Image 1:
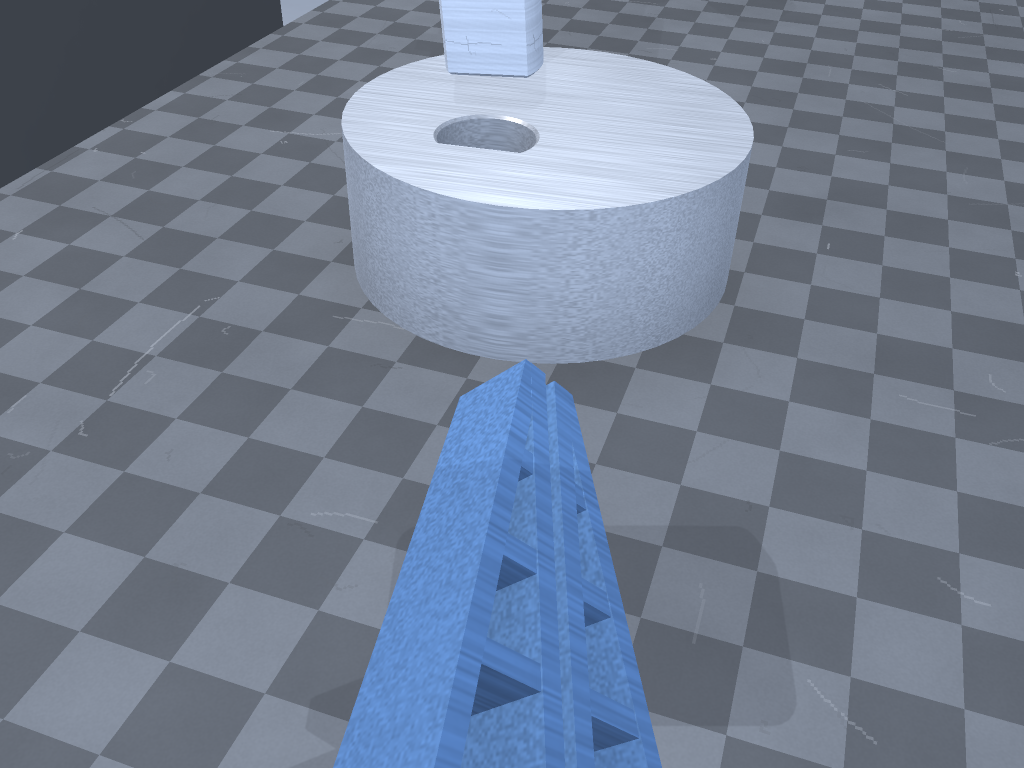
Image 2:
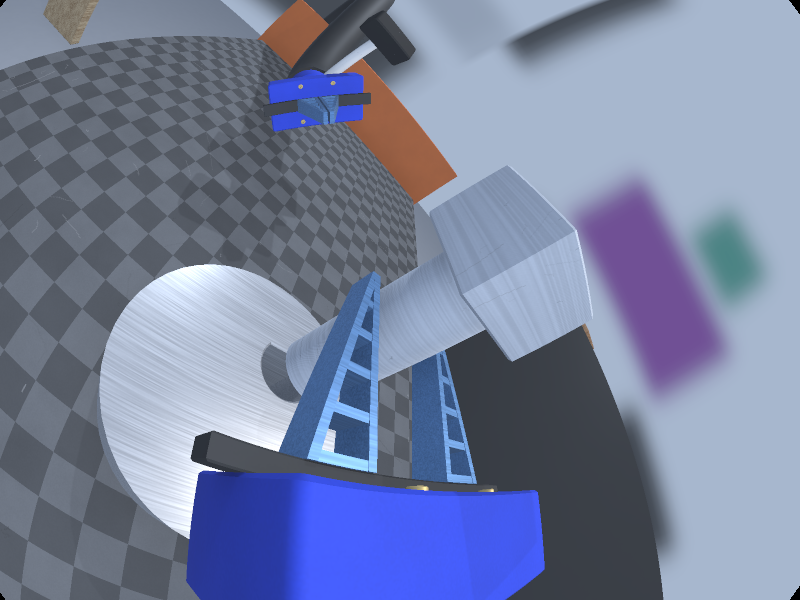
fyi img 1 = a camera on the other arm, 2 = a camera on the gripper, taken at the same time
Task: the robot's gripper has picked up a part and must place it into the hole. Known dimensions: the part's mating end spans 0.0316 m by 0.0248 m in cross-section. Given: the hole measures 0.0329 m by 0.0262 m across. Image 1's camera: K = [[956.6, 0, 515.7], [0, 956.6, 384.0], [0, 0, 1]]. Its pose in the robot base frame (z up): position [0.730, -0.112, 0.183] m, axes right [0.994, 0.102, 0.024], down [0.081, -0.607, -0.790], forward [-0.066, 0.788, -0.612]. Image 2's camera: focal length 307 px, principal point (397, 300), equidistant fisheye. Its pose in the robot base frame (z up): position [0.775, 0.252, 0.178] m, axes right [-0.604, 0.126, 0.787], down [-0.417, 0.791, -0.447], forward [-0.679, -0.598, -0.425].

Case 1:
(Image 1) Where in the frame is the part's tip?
(494, 66)

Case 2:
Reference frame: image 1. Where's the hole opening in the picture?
(486, 135)

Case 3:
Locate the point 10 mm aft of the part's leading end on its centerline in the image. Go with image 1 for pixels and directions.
(492, 35)

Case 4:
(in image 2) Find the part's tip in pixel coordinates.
(310, 372)

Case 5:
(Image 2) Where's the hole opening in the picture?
(289, 370)

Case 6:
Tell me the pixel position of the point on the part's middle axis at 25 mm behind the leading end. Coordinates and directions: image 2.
(351, 351)

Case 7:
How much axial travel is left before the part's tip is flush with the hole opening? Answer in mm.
20 mm

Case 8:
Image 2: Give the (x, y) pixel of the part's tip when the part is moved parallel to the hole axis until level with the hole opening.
(286, 384)

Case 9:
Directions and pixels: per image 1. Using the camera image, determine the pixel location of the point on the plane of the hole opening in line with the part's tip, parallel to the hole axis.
(494, 125)

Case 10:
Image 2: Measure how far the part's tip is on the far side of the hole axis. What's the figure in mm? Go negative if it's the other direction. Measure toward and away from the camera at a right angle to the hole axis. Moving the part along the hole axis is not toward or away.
-6

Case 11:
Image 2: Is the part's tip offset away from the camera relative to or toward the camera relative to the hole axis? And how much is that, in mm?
6 mm toward

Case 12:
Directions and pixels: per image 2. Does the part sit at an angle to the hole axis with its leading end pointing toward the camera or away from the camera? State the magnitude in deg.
5 degrees toward

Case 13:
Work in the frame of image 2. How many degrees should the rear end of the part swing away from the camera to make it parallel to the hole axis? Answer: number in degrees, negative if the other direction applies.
-5

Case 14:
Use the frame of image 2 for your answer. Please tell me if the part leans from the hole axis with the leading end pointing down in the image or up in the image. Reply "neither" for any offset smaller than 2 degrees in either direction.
neither

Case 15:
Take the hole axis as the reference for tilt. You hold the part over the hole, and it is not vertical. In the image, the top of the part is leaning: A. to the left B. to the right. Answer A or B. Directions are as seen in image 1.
A

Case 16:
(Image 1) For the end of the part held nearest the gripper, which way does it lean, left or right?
left
